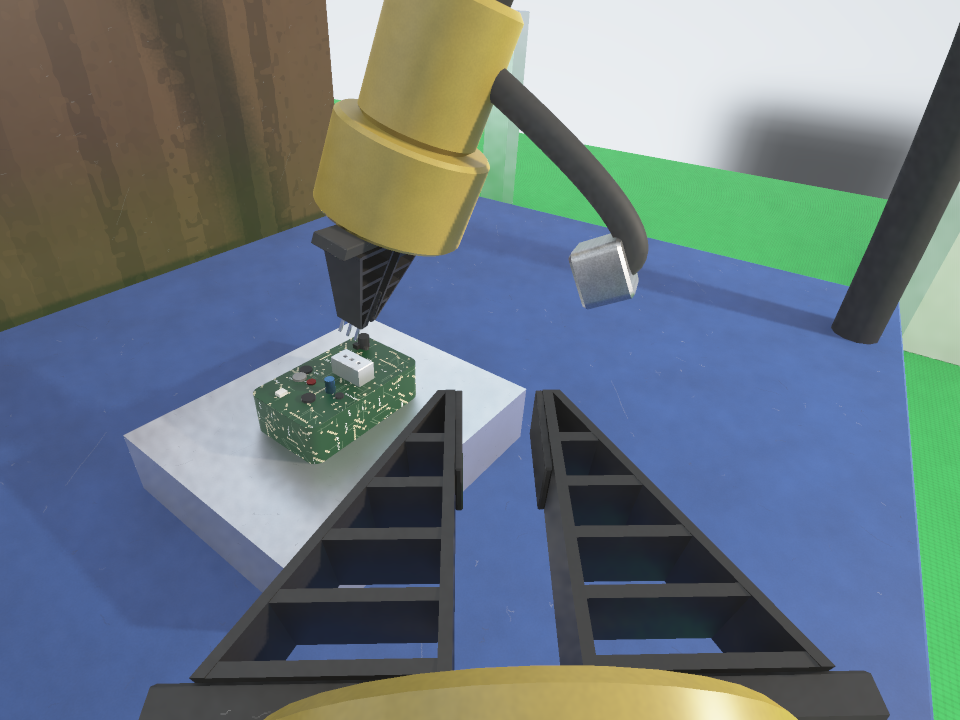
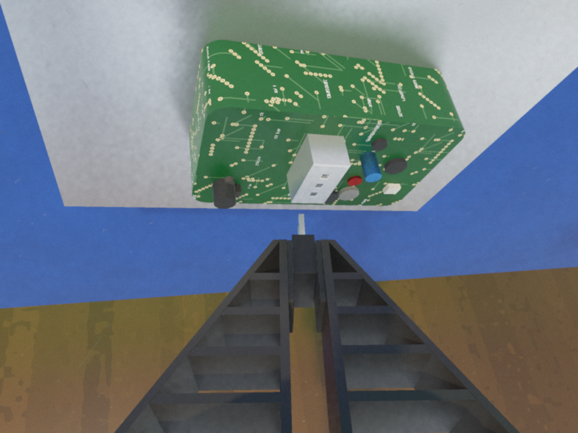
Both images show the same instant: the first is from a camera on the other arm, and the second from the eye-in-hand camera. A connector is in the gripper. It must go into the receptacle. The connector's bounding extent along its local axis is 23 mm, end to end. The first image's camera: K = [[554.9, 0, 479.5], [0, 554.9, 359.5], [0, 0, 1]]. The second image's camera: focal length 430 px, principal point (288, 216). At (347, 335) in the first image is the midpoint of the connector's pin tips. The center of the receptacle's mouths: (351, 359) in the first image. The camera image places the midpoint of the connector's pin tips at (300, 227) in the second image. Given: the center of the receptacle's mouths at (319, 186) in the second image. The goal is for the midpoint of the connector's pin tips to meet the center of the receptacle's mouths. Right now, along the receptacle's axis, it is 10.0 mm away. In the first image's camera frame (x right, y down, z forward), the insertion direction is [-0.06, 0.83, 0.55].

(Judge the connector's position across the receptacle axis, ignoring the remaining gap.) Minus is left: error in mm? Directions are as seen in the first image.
-1.2 mm
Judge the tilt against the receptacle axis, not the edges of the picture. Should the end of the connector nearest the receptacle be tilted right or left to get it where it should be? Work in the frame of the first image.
right
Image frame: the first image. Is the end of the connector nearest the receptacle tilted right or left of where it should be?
left
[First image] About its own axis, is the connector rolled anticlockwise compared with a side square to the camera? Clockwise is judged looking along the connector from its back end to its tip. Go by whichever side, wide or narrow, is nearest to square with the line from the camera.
No
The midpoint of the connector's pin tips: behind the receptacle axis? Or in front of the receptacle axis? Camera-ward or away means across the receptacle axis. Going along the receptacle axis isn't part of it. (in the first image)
Behind
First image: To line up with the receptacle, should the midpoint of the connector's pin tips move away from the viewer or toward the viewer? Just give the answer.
Toward
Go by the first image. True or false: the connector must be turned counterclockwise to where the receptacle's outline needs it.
False
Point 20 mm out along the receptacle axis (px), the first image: (349, 328)
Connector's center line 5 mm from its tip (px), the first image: (349, 328)
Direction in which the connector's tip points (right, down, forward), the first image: [-0.37, 0.78, 0.50]
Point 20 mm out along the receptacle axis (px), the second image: (331, 247)
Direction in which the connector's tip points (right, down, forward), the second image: [-0.02, -0.72, 0.70]
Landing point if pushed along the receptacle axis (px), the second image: (295, 199)
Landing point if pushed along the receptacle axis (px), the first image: (348, 350)
